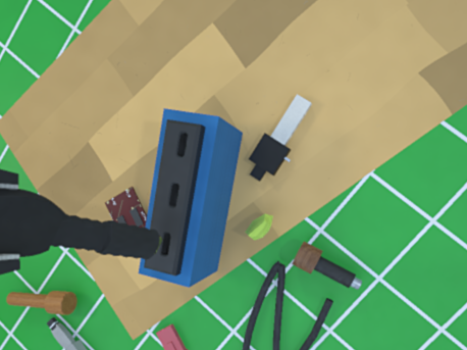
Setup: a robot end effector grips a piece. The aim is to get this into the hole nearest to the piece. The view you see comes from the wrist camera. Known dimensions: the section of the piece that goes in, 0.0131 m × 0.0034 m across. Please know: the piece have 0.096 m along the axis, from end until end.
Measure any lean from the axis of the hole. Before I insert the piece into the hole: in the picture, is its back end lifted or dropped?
Lifted
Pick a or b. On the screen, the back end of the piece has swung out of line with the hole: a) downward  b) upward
b
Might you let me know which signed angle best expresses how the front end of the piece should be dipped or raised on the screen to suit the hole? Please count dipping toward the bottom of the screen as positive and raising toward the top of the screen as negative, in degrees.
-16°
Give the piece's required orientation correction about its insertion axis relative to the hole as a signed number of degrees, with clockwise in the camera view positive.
-15°
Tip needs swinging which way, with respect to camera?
Away from the camera.
